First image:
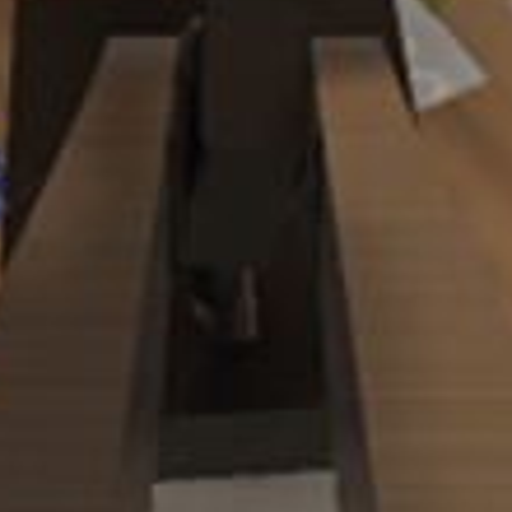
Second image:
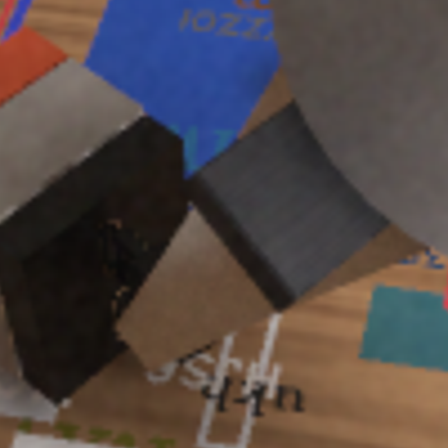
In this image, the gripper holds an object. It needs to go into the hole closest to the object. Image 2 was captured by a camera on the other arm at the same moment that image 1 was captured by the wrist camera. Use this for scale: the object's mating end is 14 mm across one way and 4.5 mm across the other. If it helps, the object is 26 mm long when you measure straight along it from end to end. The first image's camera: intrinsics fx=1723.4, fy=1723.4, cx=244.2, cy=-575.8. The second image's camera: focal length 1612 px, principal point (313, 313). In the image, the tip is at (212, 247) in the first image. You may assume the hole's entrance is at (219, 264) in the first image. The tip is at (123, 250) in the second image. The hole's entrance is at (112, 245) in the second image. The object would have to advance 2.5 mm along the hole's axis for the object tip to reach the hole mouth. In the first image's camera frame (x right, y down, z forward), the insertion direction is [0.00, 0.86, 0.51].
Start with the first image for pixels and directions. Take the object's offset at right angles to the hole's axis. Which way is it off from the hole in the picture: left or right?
Left
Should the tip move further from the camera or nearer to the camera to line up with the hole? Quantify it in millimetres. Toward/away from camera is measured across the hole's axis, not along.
0.1 mm nearer
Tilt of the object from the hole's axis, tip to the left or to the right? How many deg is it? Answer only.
9.1 deg left
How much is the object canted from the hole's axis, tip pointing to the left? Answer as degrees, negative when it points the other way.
9.1
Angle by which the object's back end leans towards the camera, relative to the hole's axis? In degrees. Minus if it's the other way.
-0.8
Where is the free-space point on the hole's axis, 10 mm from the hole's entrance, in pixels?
(219, 201)
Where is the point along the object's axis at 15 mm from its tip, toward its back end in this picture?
(236, 149)
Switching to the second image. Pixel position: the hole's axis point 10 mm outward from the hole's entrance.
(146, 270)
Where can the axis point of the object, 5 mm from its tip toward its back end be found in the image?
(137, 264)
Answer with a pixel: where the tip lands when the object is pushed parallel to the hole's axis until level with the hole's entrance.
(115, 243)
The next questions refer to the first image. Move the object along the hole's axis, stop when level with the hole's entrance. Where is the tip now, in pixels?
(212, 262)
